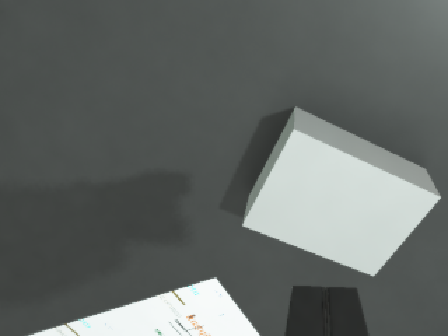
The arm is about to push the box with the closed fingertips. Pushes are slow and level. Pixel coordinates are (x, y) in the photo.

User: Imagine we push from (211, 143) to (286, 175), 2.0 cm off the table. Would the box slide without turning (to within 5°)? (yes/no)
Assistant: yes
